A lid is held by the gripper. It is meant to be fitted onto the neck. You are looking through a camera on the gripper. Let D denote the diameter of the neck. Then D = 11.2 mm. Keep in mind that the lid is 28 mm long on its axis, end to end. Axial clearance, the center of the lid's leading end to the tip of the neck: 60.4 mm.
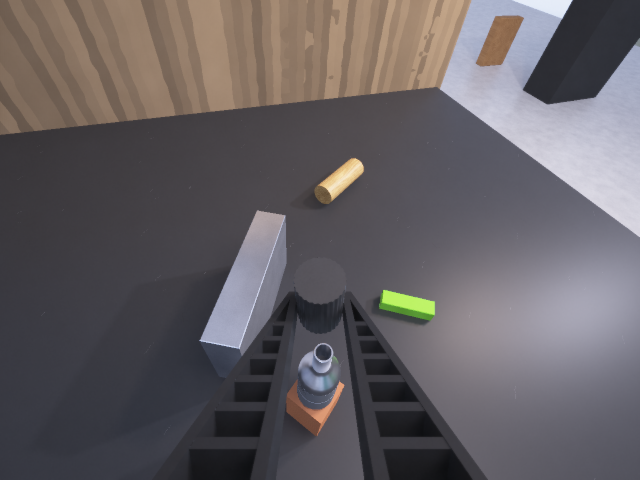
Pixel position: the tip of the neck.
(323, 352)
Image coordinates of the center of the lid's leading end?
(320, 312)
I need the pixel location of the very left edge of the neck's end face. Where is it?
(313, 350)
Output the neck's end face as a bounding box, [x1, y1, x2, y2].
[313, 342, 333, 362]
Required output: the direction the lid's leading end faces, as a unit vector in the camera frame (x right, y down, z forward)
[0.00, 0.59, 0.81]
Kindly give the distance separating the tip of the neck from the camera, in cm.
18.7 cm
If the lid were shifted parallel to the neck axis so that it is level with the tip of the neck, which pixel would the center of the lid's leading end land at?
(312, 364)
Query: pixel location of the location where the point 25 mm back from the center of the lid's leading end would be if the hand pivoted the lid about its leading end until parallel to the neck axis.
(325, 278)
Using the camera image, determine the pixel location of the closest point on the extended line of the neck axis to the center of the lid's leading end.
(334, 298)
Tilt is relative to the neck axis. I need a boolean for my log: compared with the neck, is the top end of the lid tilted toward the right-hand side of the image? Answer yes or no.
no
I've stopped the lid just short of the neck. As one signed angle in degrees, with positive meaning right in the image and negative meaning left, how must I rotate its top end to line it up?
3°
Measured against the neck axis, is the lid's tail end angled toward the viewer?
Yes
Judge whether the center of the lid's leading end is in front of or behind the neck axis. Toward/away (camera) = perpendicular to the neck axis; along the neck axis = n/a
In front
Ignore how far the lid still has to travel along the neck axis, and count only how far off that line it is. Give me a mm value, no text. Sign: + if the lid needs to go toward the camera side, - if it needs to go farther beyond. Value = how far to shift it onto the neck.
-7.8
